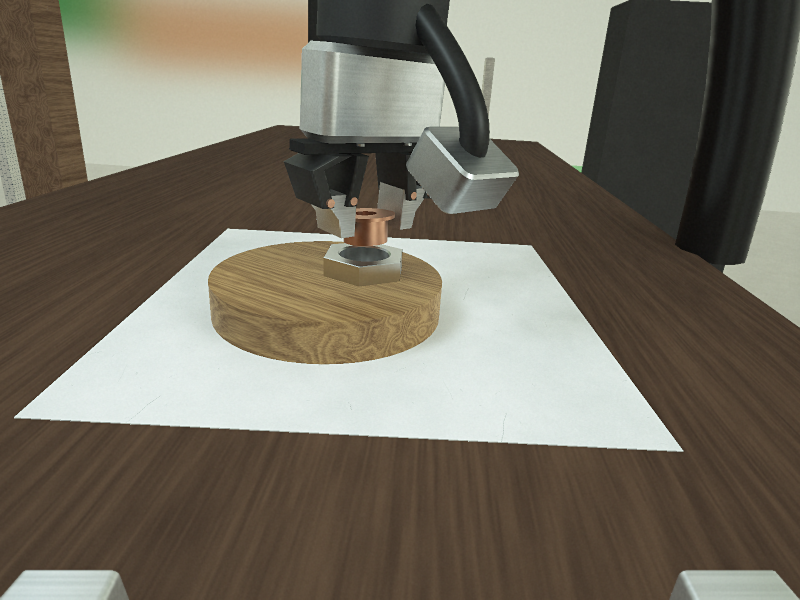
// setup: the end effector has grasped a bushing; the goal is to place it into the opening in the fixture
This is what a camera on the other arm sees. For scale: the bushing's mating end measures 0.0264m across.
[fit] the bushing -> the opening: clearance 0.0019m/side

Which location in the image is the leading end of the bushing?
(365, 240)

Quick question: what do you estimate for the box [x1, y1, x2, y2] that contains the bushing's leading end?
[343, 236, 387, 246]

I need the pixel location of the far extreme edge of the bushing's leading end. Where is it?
(365, 236)

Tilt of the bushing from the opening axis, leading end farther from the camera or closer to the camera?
closer

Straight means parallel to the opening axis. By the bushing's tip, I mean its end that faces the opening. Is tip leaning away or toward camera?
toward

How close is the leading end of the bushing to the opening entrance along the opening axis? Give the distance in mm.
7.7 mm

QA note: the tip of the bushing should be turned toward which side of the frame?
Left

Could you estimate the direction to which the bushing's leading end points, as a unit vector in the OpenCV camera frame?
[-0.01, 0.94, 0.33]

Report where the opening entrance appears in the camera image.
(364, 252)

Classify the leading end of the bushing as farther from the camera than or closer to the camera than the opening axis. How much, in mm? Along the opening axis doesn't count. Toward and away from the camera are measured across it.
0.5 mm closer
